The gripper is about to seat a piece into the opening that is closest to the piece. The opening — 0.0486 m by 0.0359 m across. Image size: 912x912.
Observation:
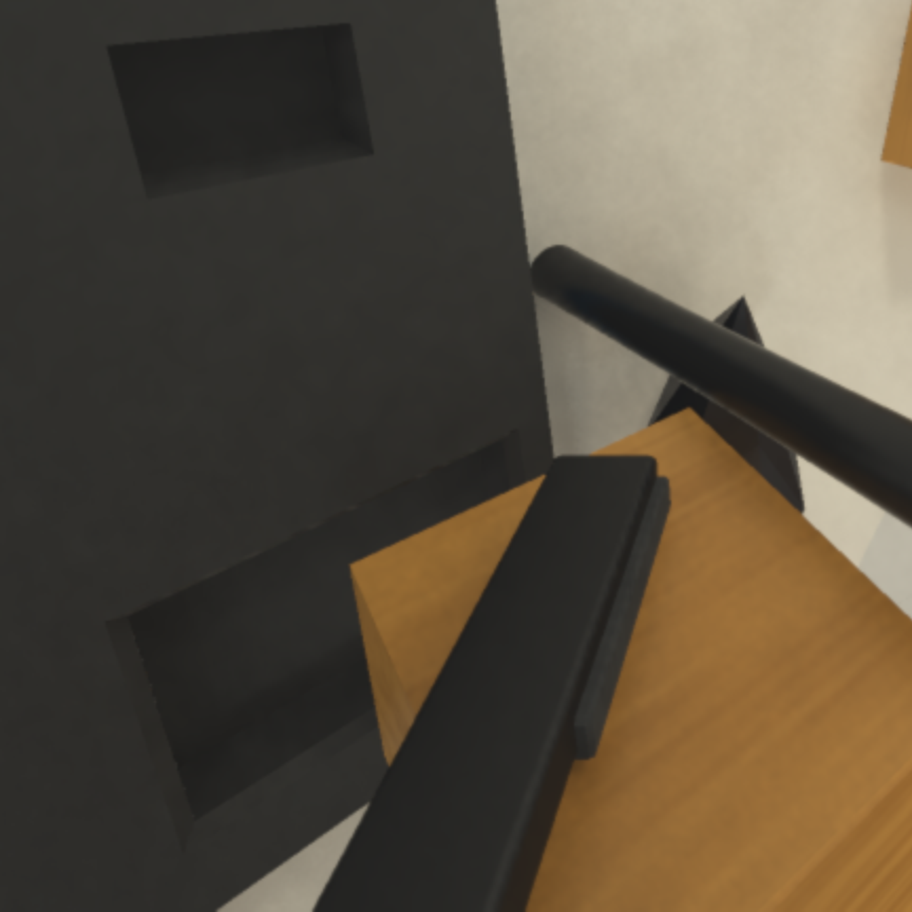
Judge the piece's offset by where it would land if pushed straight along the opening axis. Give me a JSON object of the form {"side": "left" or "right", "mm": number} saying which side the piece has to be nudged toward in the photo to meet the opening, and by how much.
{"side": "left", "mm": 21.0}
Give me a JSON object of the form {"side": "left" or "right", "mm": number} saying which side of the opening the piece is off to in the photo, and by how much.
{"side": "right", "mm": 21.0}
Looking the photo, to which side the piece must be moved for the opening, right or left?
Left
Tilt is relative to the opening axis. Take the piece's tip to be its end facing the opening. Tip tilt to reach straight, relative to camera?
6° away from the camera.
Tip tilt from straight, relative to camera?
6° toward the camera.
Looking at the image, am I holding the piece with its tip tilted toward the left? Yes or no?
No
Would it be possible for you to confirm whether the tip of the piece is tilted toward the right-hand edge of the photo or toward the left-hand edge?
It is tilted toward the right-hand edge.
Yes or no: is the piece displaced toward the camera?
Yes
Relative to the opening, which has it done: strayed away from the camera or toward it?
toward
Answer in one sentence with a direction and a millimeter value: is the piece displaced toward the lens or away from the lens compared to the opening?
It is displaced 5.9 mm toward the lens.
